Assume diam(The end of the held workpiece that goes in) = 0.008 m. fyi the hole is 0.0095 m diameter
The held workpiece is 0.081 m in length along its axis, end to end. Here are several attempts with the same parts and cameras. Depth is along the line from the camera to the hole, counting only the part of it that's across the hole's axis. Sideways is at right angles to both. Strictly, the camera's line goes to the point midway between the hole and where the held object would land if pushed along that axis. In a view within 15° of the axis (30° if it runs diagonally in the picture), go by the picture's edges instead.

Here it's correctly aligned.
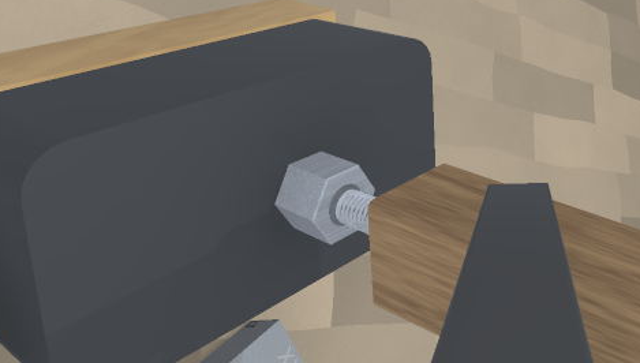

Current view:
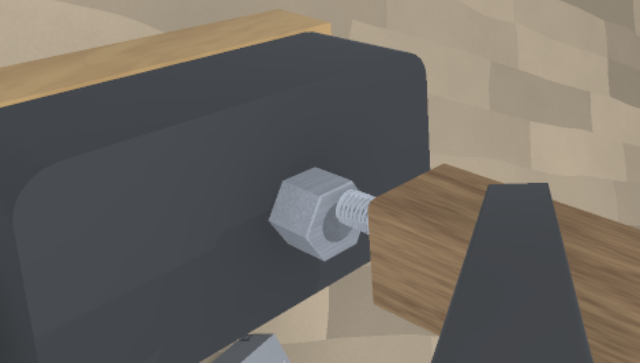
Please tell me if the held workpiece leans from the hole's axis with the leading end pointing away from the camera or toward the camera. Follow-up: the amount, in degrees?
0.0 deg
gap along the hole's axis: 1.6 mm

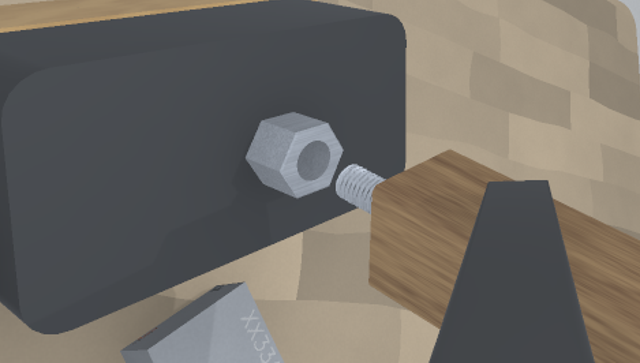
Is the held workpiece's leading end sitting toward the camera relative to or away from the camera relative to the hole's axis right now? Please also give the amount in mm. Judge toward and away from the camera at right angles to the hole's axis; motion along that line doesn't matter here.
0.6 mm toward
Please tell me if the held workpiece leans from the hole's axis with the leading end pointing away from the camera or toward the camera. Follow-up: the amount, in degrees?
3.9 deg toward
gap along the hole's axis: 13.4 mm
